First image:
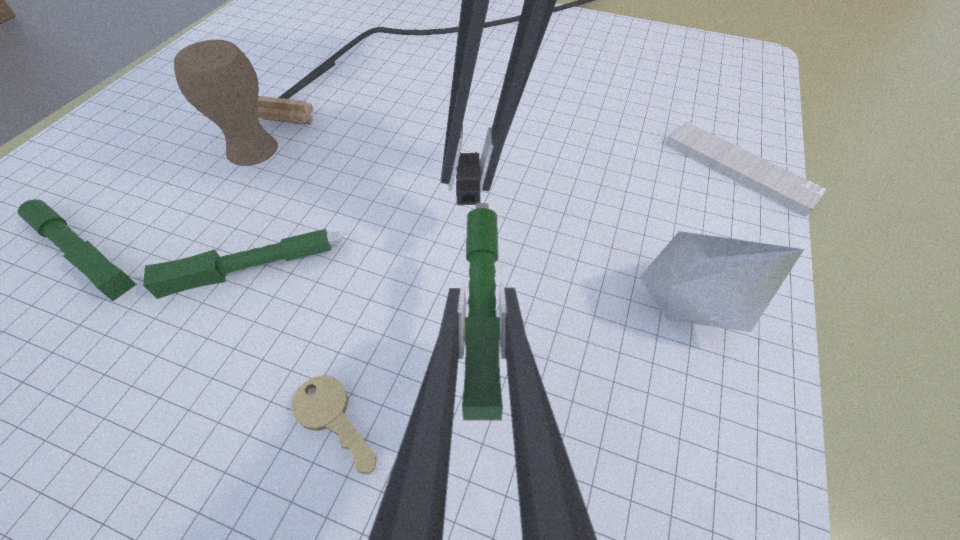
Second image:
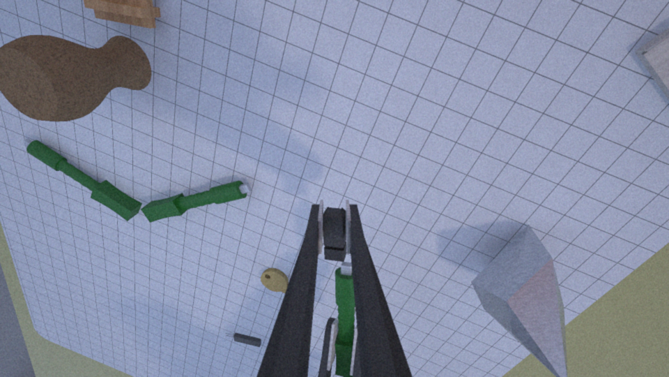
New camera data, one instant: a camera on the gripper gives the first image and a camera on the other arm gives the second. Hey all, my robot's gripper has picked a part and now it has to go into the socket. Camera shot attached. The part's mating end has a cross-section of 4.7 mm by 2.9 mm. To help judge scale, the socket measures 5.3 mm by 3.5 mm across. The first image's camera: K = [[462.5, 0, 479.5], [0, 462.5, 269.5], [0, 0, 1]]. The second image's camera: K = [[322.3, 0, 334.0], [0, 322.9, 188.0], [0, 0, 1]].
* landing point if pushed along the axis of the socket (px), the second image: x=346, y=257
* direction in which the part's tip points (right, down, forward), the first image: [0.00, -0.80, 0.61]
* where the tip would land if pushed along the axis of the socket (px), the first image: x=481, y=198
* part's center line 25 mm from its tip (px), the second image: x=346, y=303
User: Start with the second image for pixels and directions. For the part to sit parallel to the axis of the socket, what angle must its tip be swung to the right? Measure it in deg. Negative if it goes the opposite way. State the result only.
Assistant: -1
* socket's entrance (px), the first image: x=468, y=198
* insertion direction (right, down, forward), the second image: [-0.03, -0.89, -0.45]
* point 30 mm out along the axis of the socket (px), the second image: x=337, y=305
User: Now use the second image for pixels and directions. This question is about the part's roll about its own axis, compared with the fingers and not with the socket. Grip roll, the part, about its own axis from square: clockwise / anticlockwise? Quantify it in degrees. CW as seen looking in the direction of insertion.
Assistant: 0°
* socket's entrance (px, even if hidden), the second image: x=335, y=256
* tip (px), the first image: x=482, y=205
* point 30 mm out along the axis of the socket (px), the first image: x=469, y=262
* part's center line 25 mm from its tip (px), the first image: x=482, y=260
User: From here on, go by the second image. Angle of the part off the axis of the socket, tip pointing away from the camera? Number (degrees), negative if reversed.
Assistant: -2
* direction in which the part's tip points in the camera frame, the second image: [-0.01, -0.88, -0.47]
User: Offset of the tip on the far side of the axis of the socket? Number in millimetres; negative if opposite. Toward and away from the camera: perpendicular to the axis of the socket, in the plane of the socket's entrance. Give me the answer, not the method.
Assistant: -1
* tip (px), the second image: x=346, y=264
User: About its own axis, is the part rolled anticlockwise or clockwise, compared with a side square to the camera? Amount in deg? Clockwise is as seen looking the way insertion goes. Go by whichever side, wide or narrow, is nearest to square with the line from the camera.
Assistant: Hard to tell from this view: probably between 2° anticlockwise and 37° anticlockwise. I'd look again from closer, or from another side.
